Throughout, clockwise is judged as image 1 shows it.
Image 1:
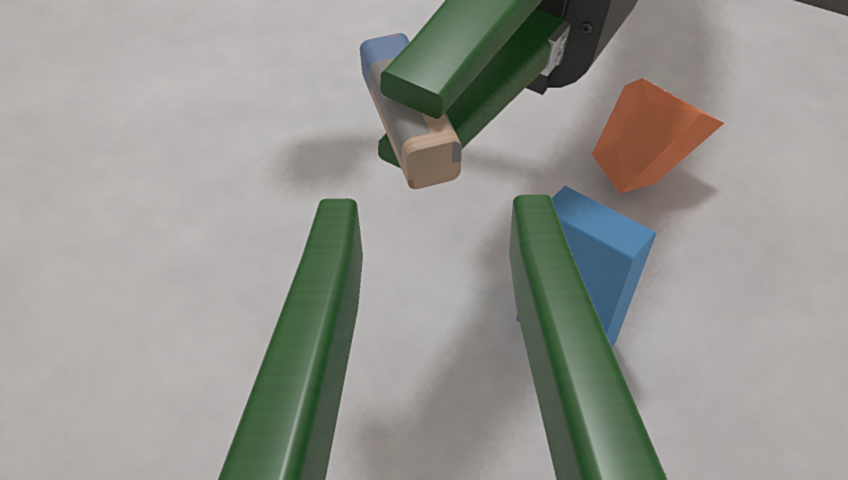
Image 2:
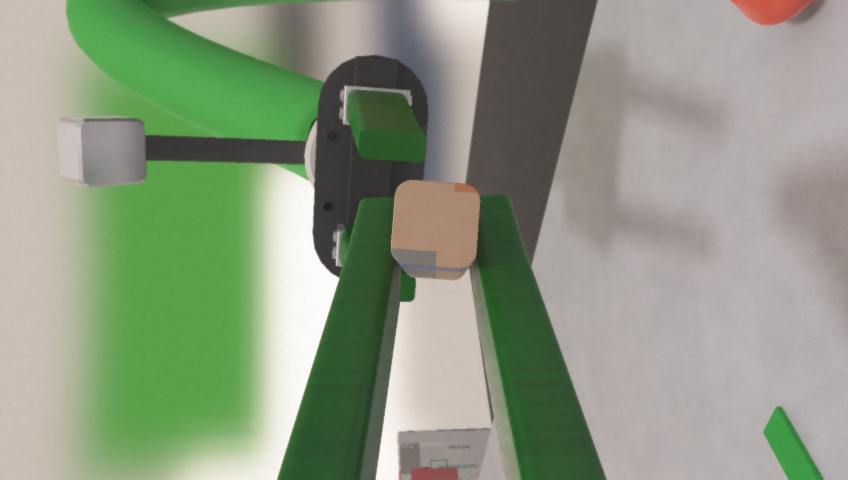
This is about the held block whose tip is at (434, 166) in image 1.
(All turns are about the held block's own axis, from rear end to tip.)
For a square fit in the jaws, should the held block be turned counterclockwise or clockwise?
Clockwise
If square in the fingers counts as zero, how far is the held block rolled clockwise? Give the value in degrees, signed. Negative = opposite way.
-5
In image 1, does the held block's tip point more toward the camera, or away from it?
Toward
